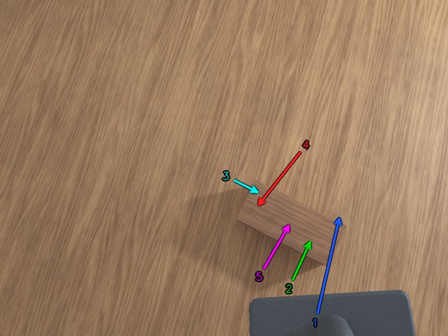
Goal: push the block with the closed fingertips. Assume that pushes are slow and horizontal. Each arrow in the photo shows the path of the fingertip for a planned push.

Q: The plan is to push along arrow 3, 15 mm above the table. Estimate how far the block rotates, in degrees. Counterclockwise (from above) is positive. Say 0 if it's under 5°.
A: 0
